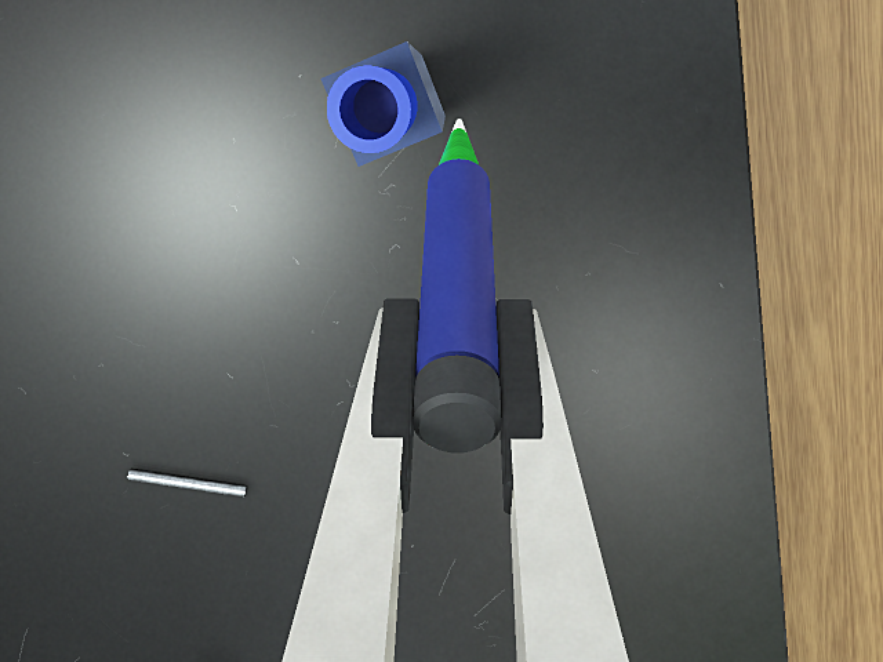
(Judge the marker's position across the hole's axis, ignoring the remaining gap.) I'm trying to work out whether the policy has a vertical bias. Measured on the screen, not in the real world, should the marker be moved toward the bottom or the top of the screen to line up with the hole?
Top
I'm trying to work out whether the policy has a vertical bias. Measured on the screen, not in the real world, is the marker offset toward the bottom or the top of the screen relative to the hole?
Bottom
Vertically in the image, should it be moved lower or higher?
Higher
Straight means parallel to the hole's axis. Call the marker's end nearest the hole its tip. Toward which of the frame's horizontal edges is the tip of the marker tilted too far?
Toward the top edge
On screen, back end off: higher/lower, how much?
Lower, 24.1°
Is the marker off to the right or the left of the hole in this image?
The right
